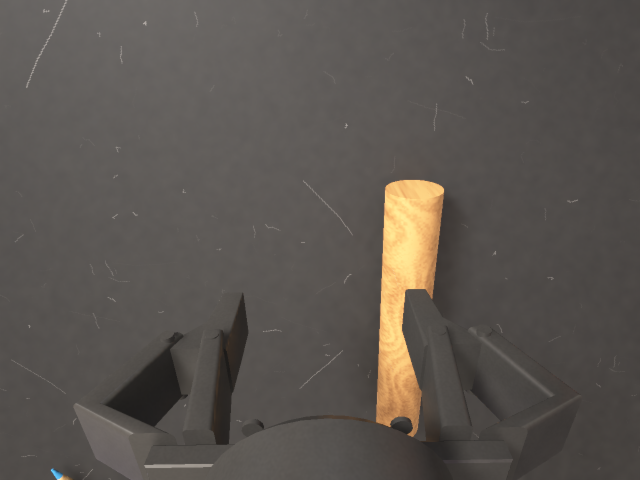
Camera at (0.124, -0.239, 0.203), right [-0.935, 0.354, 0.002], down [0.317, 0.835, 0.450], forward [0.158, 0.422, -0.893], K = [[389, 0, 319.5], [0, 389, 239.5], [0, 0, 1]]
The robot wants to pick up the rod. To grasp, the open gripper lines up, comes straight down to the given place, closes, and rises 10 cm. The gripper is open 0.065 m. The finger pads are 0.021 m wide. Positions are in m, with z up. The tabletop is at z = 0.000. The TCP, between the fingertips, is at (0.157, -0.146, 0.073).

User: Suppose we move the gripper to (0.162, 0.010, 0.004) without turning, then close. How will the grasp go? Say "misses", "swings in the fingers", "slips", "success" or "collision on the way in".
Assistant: success

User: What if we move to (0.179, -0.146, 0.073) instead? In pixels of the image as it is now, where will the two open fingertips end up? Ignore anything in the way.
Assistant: (199, 328) and (352, 325)

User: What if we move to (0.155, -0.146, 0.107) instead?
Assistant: (236, 373) and (430, 369)
